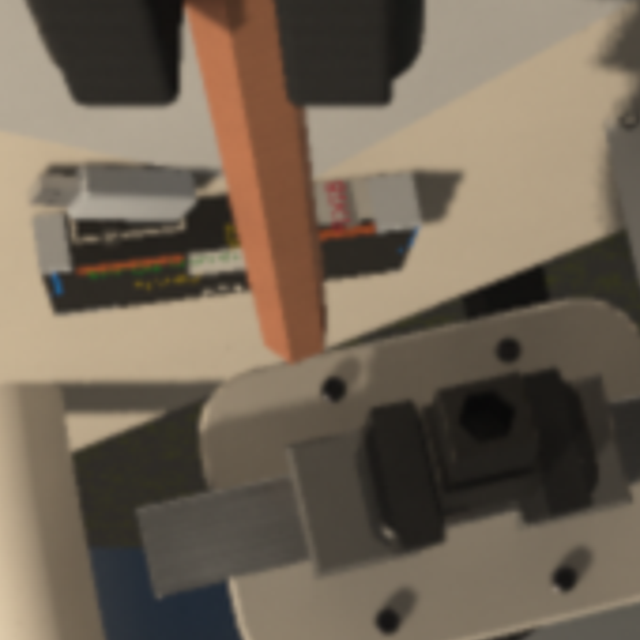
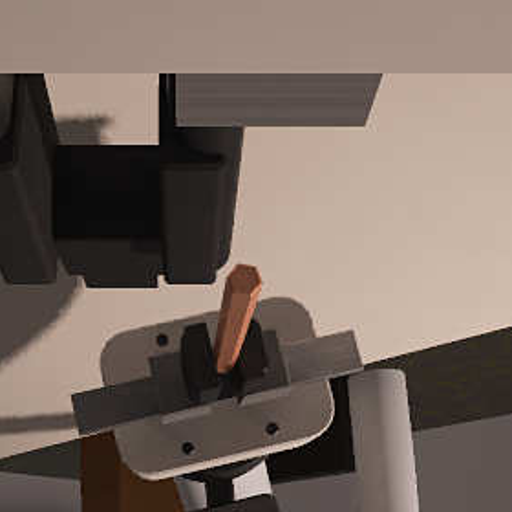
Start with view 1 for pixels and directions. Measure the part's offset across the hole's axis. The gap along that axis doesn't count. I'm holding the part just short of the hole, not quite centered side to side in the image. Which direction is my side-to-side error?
Leftward.
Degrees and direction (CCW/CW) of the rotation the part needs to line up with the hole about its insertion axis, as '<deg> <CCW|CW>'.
10 CW
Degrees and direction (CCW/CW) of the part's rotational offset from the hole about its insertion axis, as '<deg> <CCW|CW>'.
10 CCW
